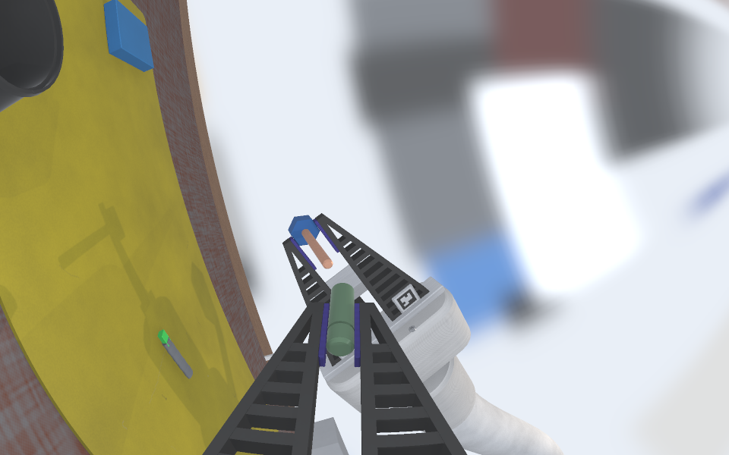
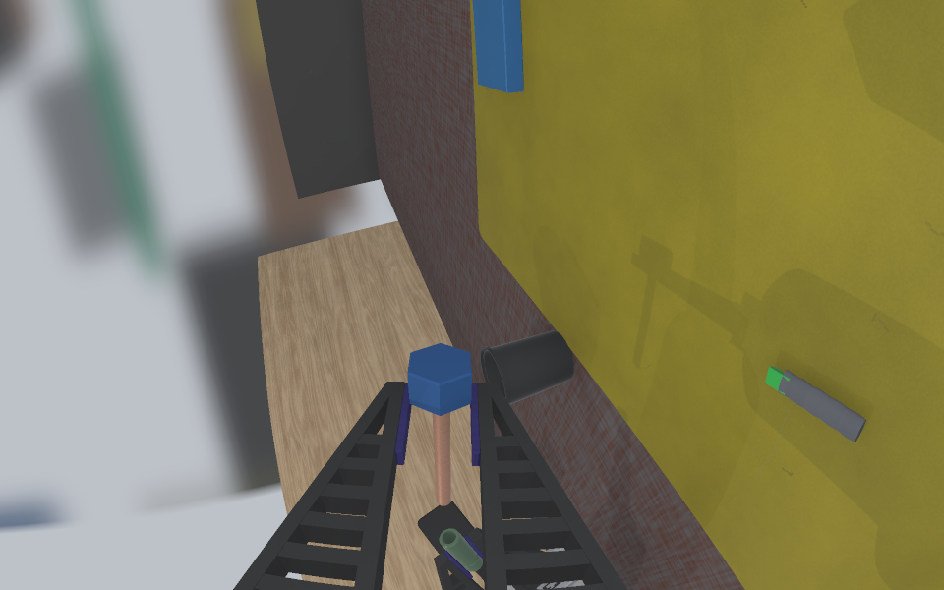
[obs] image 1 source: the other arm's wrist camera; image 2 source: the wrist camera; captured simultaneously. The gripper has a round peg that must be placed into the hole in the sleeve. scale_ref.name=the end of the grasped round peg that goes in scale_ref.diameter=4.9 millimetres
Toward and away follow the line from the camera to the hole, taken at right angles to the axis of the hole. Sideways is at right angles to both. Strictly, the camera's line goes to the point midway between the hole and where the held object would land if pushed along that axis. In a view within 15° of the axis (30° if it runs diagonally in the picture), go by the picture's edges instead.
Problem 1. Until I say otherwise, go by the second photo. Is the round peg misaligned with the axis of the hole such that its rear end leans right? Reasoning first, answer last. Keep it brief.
Tip at [443, 501]
50 mm back along its center line: [440, 389]
If it were straight, that would be at [370, 405]
The difference has a component of 63.9 px right
At about 3.79 px/mm, that's 63.9 / 3.79 = 16.9 mm
Its rear end leans asin(16.9 / 50) = 20° that way, so its tip points left
=> yes
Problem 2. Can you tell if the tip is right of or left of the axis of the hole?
right
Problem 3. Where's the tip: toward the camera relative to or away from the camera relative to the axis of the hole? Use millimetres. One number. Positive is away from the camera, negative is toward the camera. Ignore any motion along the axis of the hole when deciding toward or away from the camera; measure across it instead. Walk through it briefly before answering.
Tip at [443, 501], hole at [448, 537]
Gap along the axis ≈ 29.5 mm
Pushed straight in, it lands at [473, 537]
Its miss has a component of 15.7 px toward the camera
Scale that way ≈ 2.1 px/mm
Offset = 15.7 / 2.1 = 7.5 mm
=> -7.5
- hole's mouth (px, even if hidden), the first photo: [342, 291]
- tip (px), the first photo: [328, 264]
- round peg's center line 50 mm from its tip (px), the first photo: [305, 232]
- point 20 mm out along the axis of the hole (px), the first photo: [344, 262]
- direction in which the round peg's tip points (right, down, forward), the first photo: [0.35, 0.29, -0.89]
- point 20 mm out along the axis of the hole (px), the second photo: [427, 514]
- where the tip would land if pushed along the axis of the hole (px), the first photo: [323, 305]
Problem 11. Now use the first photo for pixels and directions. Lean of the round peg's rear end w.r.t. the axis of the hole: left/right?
left
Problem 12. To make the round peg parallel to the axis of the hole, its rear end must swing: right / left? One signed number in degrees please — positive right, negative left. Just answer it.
19
